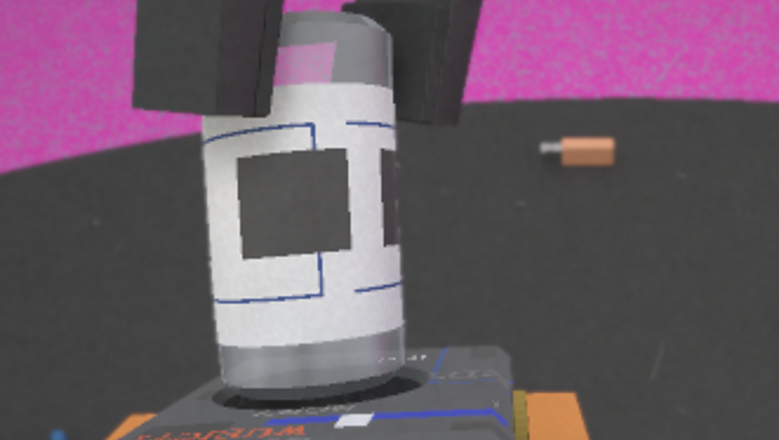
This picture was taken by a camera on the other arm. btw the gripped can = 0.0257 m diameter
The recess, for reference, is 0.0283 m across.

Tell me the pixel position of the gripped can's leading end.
[314, 383]
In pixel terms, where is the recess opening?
[321, 384]
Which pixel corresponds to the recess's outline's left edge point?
[221, 395]
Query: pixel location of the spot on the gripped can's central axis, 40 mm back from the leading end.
[297, 96]
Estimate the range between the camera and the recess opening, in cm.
12.2 cm
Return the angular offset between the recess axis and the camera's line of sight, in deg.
80°
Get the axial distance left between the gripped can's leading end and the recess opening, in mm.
0.2 mm
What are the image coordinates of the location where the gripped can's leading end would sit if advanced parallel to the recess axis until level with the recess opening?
[315, 384]
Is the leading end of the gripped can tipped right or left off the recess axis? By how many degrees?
0°
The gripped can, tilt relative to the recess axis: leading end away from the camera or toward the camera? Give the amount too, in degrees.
0°
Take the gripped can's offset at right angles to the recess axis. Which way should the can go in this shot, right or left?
It should go right.
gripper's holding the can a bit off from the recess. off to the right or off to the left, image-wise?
to the left
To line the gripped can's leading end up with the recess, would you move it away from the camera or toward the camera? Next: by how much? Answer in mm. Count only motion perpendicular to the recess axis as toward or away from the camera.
Toward, 0.7 mm
